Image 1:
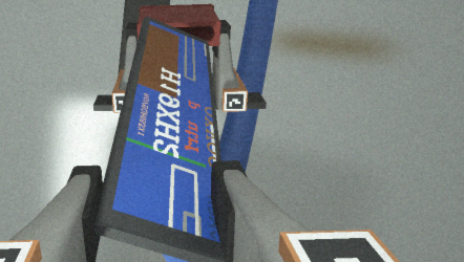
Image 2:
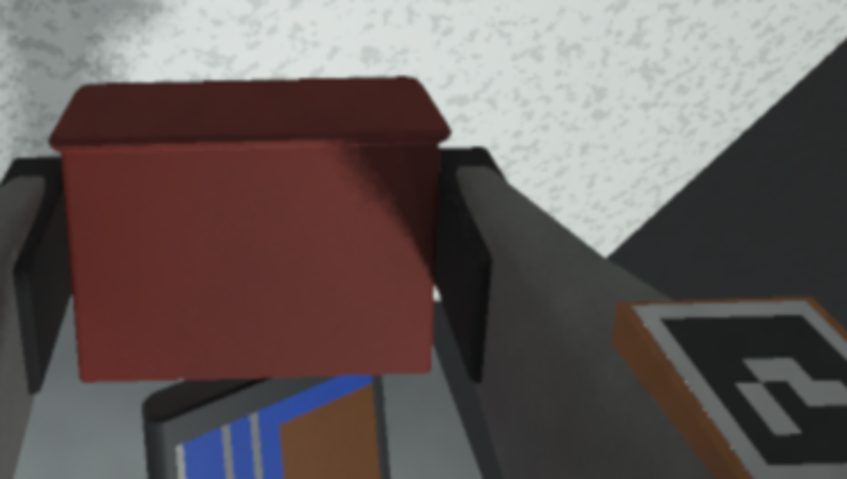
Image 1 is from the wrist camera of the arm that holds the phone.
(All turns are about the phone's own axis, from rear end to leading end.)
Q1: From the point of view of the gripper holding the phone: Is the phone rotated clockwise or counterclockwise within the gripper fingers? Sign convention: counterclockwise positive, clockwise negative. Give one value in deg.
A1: -25
